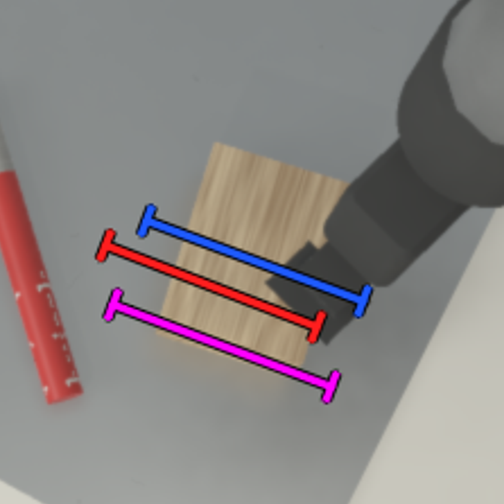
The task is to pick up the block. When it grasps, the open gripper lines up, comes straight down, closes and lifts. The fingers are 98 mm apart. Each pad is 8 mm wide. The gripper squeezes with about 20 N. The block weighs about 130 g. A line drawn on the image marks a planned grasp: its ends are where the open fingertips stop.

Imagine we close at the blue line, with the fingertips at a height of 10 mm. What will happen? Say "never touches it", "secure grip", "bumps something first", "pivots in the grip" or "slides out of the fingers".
secure grip
